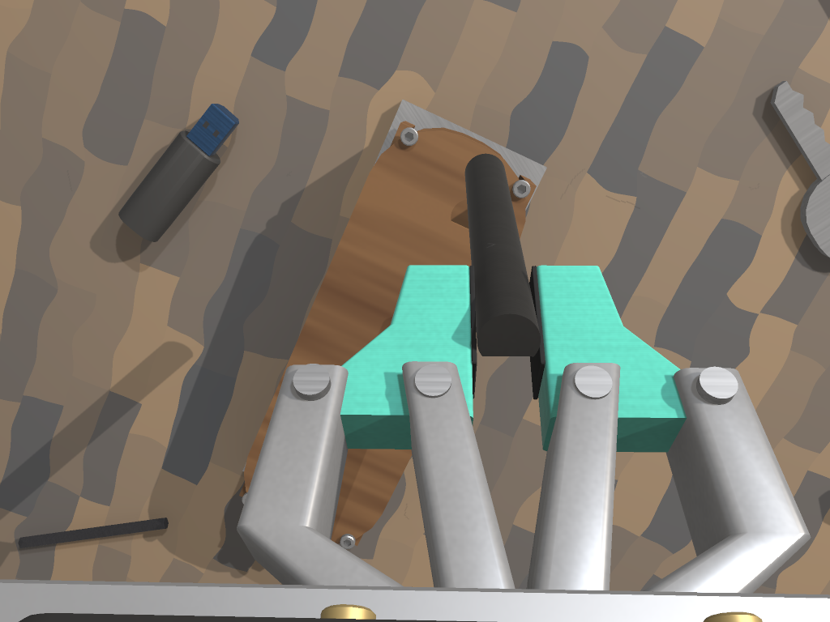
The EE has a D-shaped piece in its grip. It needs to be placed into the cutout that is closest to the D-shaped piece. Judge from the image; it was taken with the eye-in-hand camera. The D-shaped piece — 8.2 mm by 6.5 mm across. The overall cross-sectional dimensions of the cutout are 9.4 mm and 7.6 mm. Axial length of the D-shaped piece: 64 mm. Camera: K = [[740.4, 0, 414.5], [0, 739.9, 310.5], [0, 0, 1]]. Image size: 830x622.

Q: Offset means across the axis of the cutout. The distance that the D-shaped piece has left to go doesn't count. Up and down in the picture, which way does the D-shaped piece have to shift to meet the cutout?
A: Down
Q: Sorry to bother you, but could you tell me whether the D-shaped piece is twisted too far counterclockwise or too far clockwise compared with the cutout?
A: Counterclockwise
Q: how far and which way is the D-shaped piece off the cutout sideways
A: 2.4 mm right
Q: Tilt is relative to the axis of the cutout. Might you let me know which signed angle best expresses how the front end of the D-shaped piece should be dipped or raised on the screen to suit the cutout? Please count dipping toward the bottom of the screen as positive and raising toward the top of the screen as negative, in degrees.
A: +14°
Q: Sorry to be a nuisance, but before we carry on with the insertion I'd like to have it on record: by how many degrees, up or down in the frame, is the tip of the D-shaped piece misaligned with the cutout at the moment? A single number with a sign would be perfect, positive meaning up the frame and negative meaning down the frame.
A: +14°
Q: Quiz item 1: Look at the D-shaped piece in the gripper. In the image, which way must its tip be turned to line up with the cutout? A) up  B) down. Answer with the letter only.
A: B
